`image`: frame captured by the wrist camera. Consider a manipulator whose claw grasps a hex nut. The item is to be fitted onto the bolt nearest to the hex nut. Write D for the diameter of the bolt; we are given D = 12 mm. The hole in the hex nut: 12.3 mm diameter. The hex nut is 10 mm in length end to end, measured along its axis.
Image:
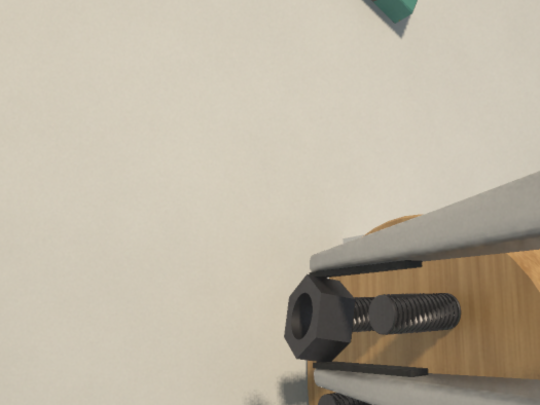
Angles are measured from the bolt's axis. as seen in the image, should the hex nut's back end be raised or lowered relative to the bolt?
it should be lowered.

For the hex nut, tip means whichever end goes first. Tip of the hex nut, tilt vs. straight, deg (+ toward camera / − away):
9.0°

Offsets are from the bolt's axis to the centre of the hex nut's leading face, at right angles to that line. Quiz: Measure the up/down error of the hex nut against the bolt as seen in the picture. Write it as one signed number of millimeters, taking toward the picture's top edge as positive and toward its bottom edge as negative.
-1 mm

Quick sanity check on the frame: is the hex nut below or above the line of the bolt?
Below

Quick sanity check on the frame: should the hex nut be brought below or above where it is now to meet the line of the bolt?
Above

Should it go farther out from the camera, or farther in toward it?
Farther out from the camera, 2 mm.

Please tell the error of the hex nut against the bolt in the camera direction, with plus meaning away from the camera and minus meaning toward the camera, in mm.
-2 mm

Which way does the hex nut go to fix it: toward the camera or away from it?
Away from the camera, 2 mm.
